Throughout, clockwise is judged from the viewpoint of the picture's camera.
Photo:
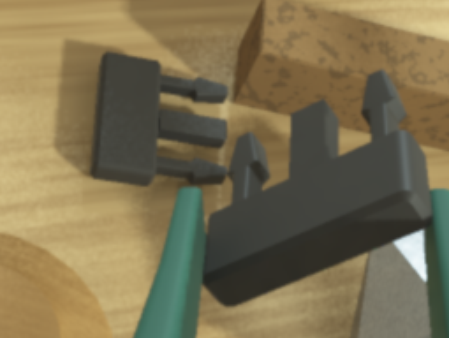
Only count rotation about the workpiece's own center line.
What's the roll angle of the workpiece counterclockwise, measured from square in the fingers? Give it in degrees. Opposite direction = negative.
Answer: 30
